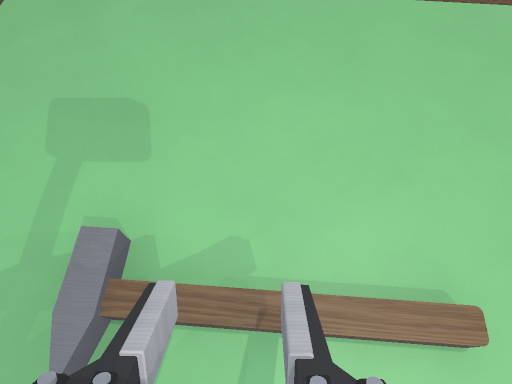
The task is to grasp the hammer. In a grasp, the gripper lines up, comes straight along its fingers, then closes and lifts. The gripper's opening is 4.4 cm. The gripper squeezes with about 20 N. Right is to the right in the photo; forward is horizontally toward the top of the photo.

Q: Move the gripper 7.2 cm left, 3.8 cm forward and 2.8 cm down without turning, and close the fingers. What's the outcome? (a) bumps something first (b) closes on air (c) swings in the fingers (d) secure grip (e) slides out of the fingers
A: d

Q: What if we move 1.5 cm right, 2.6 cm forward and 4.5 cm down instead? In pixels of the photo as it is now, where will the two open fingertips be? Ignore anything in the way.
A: [225, 266] and [302, 267]

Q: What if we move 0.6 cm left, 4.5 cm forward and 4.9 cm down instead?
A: [193, 237] and [264, 238]

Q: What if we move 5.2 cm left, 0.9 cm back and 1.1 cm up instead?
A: [35, 317] and [148, 319]
